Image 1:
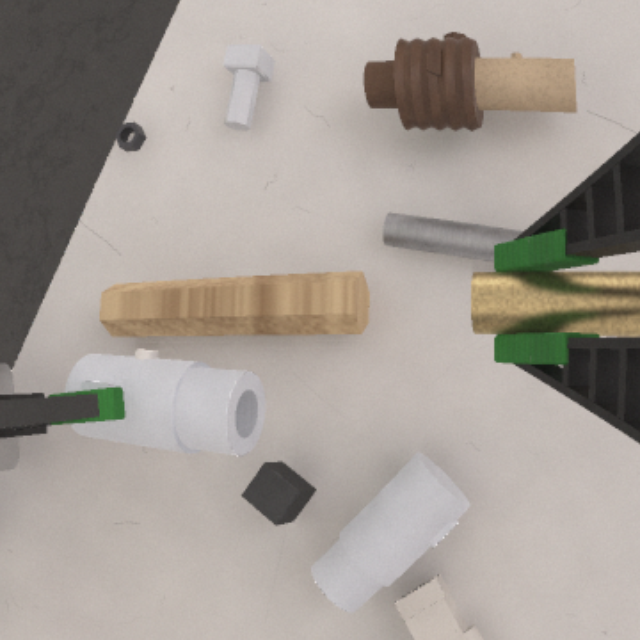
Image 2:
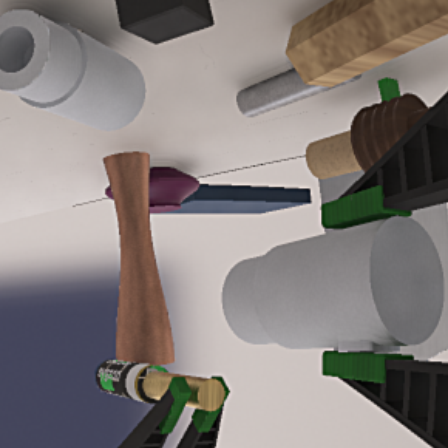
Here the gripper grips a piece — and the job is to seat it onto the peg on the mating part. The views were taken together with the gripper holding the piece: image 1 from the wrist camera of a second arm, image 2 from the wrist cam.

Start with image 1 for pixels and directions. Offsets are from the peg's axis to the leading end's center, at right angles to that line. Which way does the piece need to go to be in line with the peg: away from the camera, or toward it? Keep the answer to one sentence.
It needs to go toward the camera.
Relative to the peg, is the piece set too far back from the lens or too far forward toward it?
Too far back from the lens, 34.3 mm.
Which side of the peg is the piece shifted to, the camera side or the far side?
The far side, 34.3 mm.
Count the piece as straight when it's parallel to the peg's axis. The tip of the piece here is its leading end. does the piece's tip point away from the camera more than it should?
no
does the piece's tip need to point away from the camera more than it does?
yes
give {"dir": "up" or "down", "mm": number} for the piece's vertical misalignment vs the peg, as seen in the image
{"dir": "down", "mm": 28.7}
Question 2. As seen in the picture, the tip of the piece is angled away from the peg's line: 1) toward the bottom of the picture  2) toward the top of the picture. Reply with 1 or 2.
1
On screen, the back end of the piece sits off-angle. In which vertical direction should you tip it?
Down
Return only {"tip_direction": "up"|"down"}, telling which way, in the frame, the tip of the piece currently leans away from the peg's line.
{"tip_direction": "down"}
